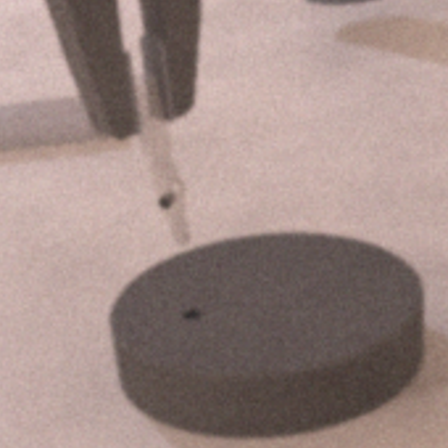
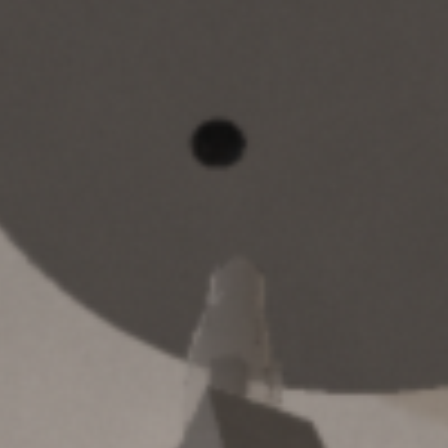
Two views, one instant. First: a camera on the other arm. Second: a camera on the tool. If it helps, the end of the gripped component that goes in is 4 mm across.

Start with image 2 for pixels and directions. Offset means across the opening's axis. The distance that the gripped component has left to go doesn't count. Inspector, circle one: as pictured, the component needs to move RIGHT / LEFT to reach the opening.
Left

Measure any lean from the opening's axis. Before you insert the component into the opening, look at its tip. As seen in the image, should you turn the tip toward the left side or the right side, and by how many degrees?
The left side, 5 degrees

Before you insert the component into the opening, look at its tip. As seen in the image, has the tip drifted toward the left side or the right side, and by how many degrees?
The right side, 5 degrees

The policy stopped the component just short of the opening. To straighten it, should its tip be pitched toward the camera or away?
Its tip should be pitched away from the camera.

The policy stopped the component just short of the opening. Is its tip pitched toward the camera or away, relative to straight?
Its tip is pitched toward the camera.

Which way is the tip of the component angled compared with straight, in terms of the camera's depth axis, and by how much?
Toward the camera, 6°

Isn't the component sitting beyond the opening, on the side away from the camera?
Yes
